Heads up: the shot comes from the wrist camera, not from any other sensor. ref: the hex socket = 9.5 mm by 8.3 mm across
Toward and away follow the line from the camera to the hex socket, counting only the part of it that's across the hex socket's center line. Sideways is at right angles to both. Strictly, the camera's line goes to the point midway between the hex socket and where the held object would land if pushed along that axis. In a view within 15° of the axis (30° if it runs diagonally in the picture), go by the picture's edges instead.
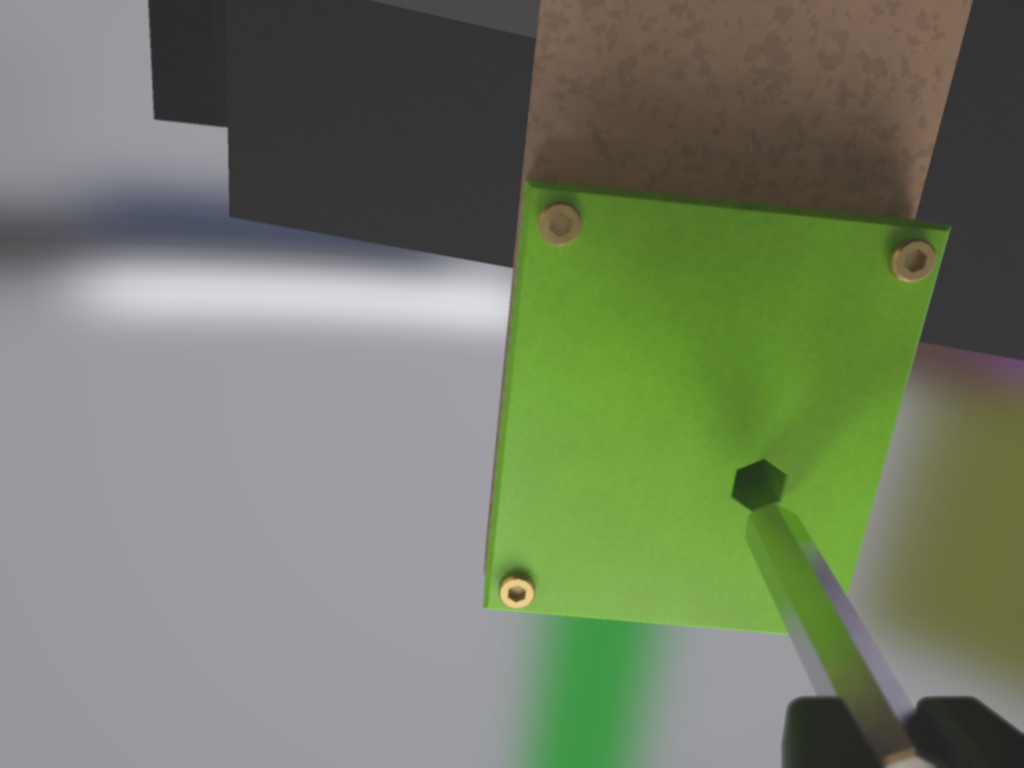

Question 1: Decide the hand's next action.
Tilt the held driver bit's back end 4° right and 2° towards the camera, pivoting on its tip. Turn it 6° clockwise, as seen from its back end. Move the held driver bit 2.2 mm right and 2.2 mm towards the camera. Then guide it straight in.
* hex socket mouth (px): (759, 485)
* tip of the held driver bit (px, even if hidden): (770, 525)
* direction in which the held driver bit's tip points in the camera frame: [0.04, -0.37, 0.93]
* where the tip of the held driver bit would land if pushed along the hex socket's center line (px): (754, 502)
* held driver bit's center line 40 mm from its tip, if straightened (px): (901, 715)
